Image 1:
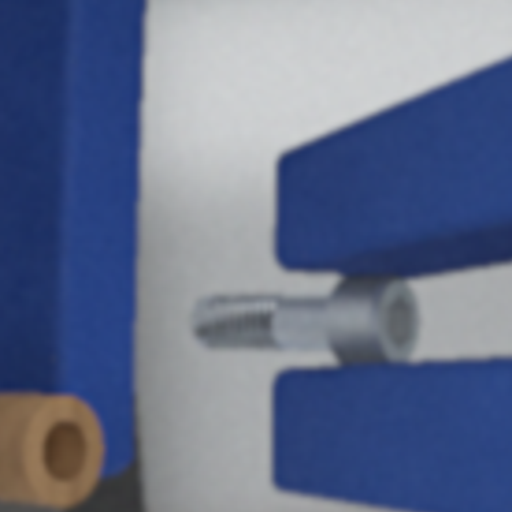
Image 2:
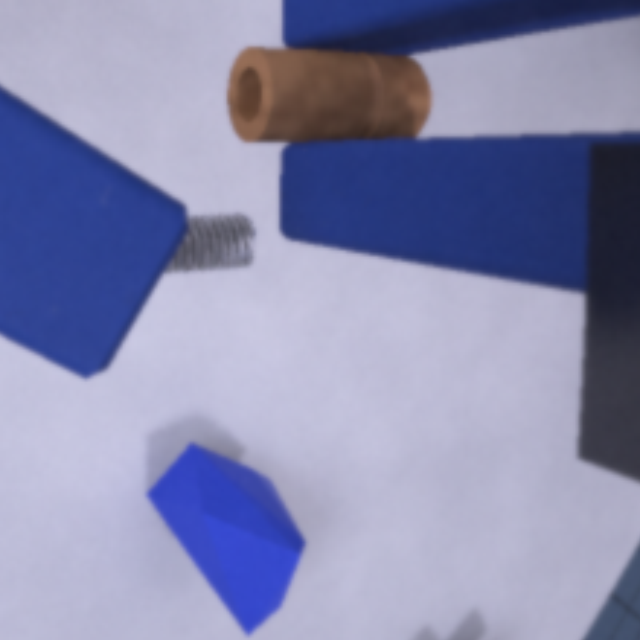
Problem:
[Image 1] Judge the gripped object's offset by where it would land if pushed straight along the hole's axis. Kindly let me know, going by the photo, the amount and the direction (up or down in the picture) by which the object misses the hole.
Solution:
Up, 13.8 mm
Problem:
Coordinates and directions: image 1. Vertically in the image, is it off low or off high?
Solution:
High
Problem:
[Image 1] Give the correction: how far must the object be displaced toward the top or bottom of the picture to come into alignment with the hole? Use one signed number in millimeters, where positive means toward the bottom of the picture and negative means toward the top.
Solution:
+13.8 mm
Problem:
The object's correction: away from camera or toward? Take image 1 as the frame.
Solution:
Toward the camera.
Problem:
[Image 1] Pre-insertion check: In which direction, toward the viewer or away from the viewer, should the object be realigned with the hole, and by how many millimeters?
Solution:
Toward the viewer, 14.5 mm
